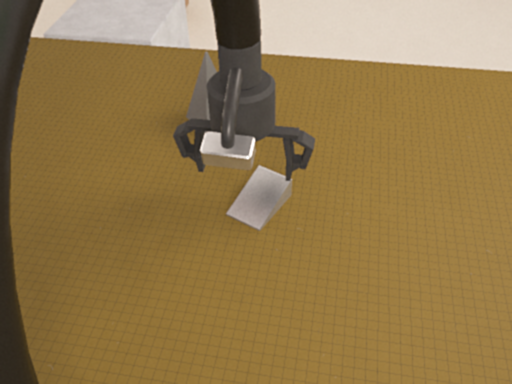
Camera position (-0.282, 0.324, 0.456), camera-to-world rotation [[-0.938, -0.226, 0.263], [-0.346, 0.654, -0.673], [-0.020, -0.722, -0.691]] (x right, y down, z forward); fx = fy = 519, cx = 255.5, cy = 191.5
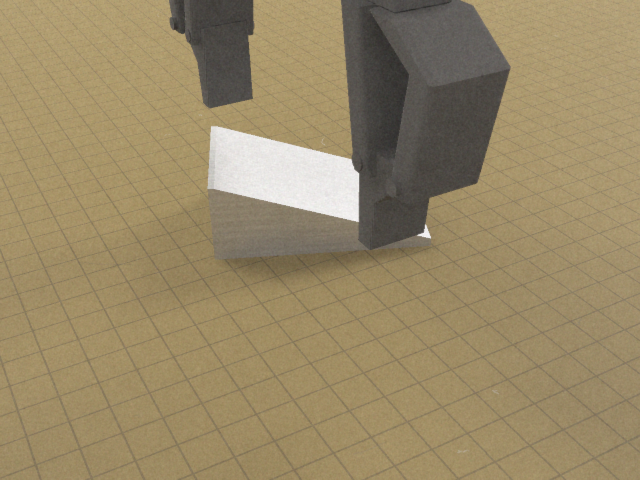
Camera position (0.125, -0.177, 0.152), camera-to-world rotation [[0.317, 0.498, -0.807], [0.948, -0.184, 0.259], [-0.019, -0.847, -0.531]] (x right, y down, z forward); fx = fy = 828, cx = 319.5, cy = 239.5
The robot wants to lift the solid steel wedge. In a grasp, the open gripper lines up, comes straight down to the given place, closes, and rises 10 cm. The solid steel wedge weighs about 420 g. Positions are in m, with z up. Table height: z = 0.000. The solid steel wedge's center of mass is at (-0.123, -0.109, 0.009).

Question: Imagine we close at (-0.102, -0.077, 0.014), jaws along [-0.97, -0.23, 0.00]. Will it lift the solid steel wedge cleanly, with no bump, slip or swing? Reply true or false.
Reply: false

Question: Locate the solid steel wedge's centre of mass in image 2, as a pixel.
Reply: (289, 195)
